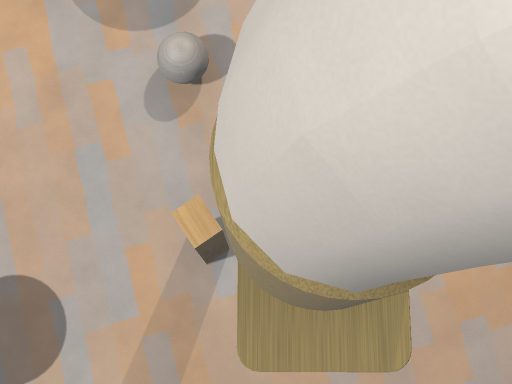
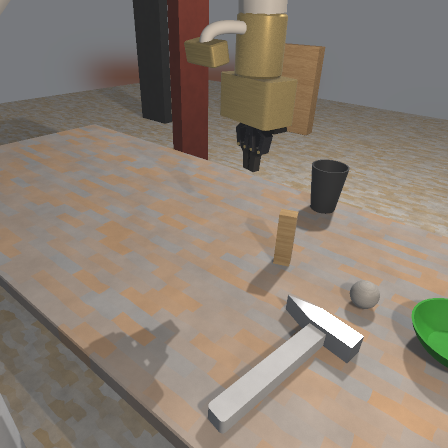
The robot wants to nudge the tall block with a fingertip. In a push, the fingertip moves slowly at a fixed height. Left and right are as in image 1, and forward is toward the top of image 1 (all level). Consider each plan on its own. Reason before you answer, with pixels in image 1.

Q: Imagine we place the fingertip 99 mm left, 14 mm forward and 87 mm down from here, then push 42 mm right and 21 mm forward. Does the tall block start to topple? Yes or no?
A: Center of mass: (203, 232)
Path: (138, 252) to (202, 220)
The push is 89 mm up, and the edge of the base is 11 mm past the center of mass.
Tipping takes table friction over about 0.1, and most tables have more.
Answer: Yes

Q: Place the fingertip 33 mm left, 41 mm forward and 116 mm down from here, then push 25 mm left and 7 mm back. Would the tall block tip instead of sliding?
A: Center of mass: (203, 232)
Path: (241, 218) to (205, 228)
The push is 60 mm up, and the edge of the base is 12 mm past the center of mass.
Tipping takes table friction over about 0.2, and most tables have more.
Answer: Yes.
